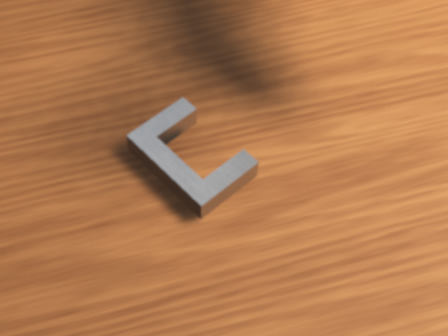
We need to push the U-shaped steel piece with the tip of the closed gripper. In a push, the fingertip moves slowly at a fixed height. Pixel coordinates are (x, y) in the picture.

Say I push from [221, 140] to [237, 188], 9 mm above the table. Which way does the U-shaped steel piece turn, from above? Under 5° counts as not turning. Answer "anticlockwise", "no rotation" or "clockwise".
clockwise
